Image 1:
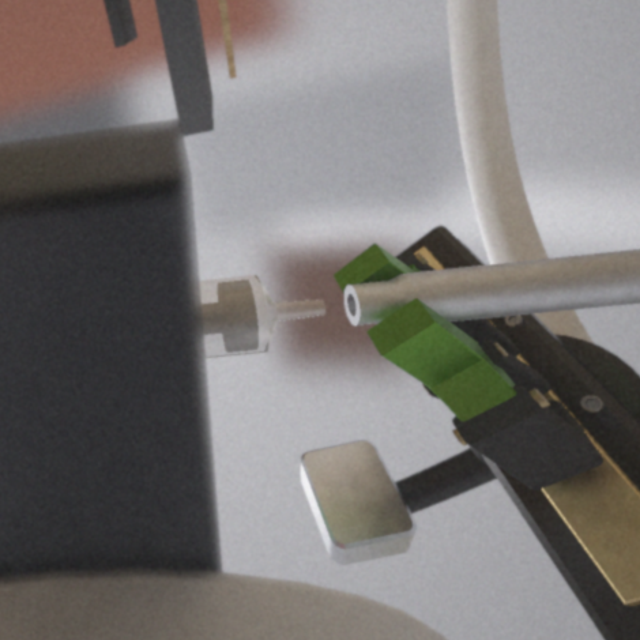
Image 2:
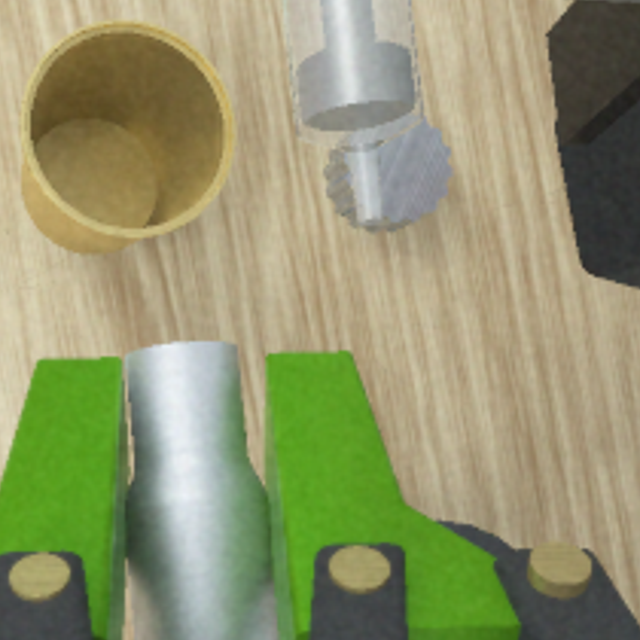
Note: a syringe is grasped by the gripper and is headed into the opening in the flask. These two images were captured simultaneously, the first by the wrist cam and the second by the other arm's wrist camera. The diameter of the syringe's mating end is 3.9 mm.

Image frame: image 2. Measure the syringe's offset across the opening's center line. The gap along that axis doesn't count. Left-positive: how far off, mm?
-22 mm
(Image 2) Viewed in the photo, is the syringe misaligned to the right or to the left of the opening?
Right
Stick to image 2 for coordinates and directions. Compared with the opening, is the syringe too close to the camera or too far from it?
Too far
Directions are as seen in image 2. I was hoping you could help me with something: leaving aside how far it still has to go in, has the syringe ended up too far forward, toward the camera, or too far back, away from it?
back
